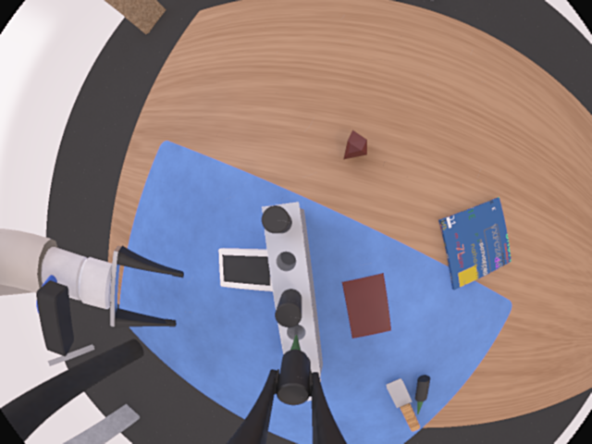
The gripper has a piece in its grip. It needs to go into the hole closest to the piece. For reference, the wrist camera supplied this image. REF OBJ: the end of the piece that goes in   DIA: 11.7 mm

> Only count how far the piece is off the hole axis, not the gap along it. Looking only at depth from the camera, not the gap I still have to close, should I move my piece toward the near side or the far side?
Toward the near side.
